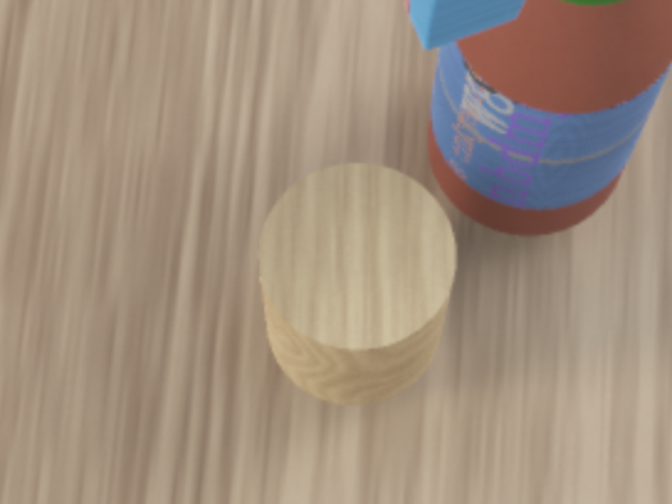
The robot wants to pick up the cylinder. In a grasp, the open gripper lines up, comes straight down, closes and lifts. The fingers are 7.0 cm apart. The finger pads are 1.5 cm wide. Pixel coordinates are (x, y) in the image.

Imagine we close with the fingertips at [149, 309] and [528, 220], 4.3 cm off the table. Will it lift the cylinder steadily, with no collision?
No.
